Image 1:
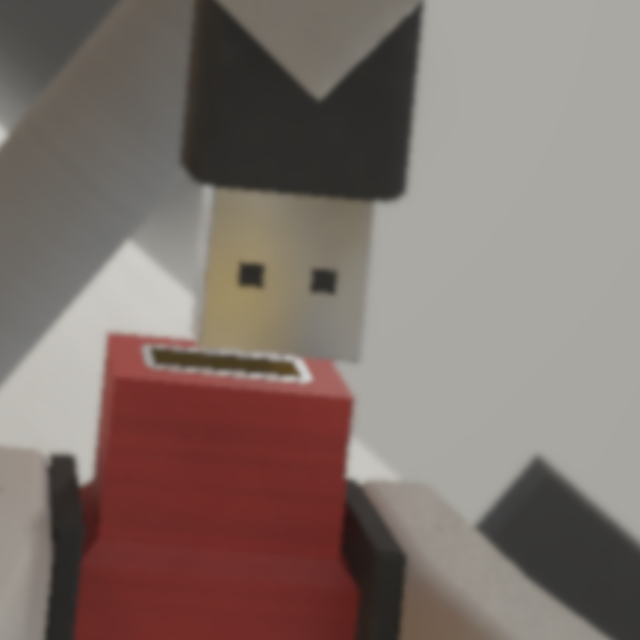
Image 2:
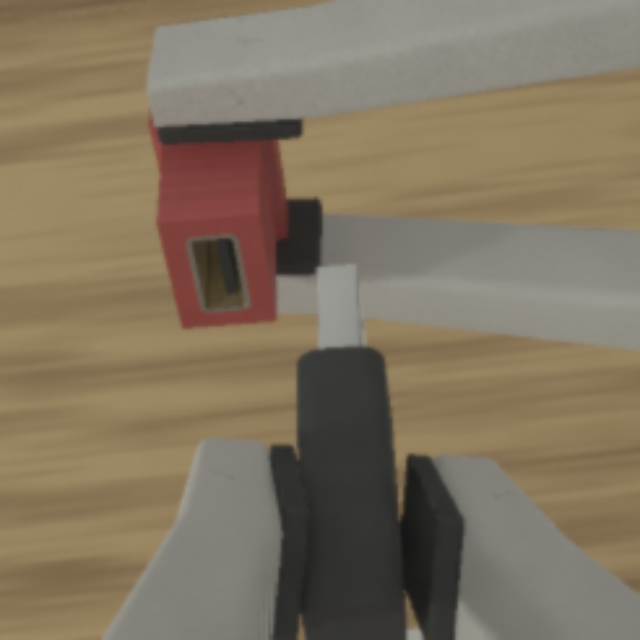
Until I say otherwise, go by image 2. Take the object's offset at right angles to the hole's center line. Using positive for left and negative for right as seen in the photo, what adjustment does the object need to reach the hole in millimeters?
+14.0 mm
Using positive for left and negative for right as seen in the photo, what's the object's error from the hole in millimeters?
-14.0 mm
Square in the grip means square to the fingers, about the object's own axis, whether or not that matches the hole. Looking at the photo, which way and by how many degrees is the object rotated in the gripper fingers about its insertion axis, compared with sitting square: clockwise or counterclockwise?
counterclockwise, 14°
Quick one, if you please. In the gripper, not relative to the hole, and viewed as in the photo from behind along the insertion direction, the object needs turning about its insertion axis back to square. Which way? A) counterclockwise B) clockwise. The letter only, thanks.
B
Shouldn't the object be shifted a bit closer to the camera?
No
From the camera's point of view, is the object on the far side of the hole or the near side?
The near side
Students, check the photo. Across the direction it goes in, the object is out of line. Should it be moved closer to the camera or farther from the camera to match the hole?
Farther
